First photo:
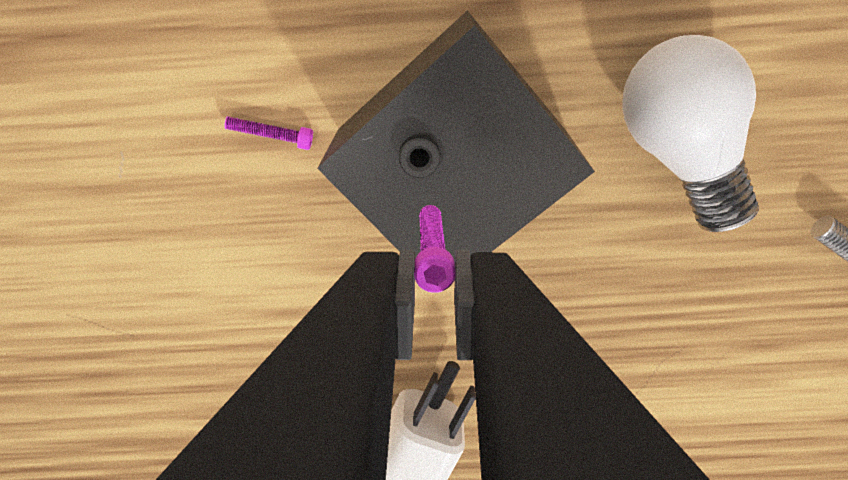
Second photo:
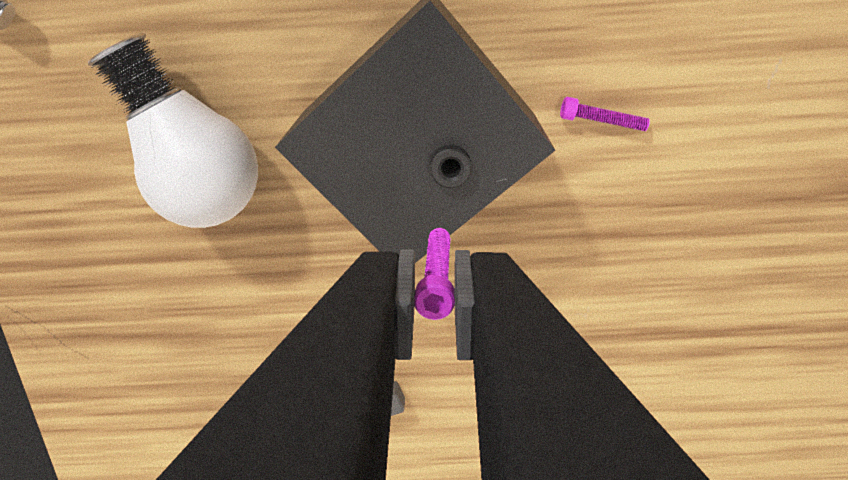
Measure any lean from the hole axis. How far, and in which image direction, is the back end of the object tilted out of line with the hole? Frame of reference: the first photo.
2° to the right

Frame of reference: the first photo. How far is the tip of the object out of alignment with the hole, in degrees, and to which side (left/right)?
2 degrees, left

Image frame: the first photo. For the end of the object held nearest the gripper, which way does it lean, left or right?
right

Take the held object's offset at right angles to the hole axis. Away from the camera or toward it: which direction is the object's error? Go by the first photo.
Toward the camera.

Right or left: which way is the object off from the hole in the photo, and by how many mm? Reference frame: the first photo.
Right, 2.8 mm

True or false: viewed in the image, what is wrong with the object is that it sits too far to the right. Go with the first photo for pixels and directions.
True
